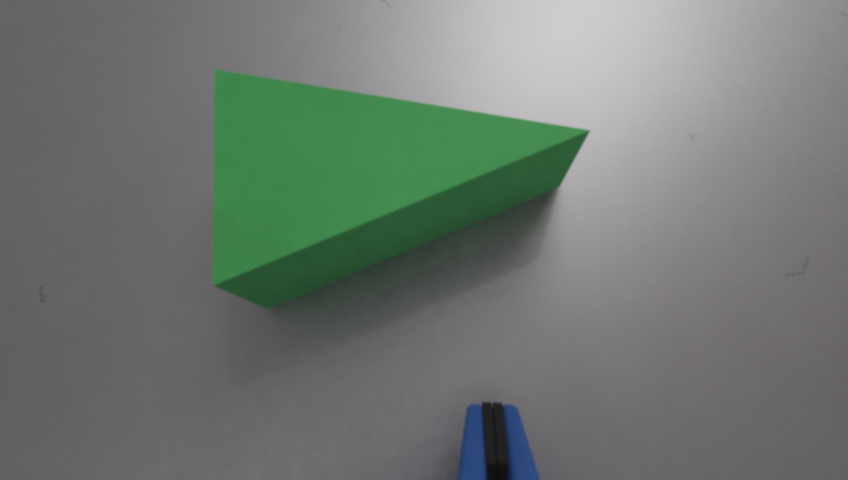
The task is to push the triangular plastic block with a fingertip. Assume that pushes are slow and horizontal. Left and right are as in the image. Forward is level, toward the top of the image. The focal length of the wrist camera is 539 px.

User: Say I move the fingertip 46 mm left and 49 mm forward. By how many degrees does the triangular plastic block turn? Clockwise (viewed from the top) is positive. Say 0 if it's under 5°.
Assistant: 24

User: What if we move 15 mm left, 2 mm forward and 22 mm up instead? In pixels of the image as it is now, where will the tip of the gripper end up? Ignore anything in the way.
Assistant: (426, 410)

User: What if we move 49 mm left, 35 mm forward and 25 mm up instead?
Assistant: (271, 256)

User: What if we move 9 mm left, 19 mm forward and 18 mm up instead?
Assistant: (451, 332)
